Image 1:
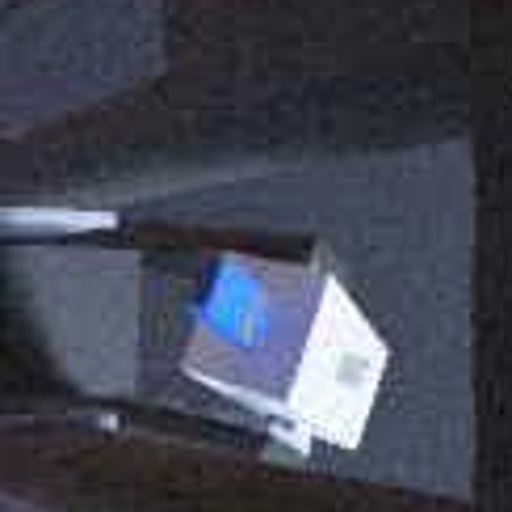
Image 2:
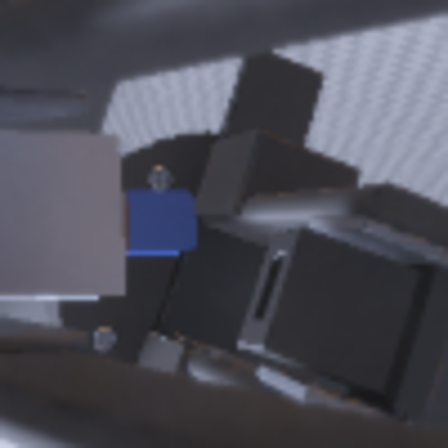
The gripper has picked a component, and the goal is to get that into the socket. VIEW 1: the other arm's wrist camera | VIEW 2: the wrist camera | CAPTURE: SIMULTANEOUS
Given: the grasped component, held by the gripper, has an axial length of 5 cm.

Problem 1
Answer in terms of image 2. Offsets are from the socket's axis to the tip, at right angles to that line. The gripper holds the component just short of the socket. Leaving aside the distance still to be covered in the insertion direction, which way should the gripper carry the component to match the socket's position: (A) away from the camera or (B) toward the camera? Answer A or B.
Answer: B
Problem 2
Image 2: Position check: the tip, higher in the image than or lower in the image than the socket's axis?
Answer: higher
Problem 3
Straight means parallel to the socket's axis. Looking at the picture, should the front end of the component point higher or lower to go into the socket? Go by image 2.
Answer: lower
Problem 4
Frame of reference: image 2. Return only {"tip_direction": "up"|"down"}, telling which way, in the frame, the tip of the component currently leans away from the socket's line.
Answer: {"tip_direction": "up"}
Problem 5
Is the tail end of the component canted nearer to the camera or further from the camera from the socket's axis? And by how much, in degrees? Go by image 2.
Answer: nearer, 28°
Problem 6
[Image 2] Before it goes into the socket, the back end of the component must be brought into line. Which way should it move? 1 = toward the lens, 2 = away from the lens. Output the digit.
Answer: 2
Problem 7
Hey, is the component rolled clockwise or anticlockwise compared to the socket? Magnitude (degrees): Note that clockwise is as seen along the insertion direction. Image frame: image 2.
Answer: Hard to tell from this view: probably between 9° clockwise and 21° anticlockwise. A closer look or another angle would help.
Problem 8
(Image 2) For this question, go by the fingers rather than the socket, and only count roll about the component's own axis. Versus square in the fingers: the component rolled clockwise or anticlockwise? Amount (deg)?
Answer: Can't tell exactly from this view: probably between 19° clockwise and 11° anticlockwise. I'd look again from closer, or from another side.
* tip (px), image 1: [206, 282]
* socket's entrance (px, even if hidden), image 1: [114, 318]
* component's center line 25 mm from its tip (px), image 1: [277, 343]
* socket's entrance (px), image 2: [268, 287]
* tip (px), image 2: [189, 222]
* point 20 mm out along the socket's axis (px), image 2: [120, 232]
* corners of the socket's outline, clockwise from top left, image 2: [273, 256], [284, 254], [263, 319], [252, 319]
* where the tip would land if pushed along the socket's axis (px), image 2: [275, 254]
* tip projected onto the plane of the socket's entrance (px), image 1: [121, 280]
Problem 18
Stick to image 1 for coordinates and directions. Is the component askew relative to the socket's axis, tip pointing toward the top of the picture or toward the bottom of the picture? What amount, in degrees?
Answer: up, 18°
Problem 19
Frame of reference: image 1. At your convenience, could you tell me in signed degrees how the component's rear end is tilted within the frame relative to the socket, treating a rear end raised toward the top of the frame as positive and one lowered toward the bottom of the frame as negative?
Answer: -18°
